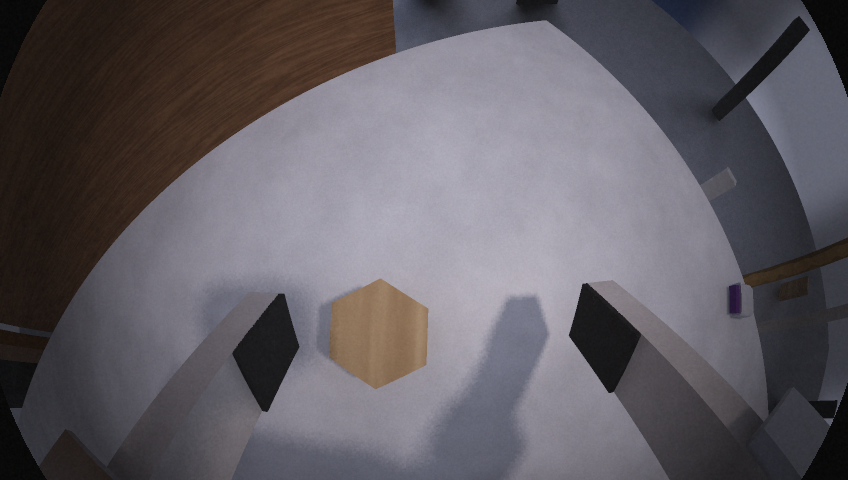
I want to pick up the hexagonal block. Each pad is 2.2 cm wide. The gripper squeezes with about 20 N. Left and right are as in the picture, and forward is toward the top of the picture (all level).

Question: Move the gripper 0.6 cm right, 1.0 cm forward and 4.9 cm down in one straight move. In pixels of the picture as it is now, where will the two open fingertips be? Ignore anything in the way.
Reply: (346, 303) and (535, 296)

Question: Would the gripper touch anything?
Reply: Yes.
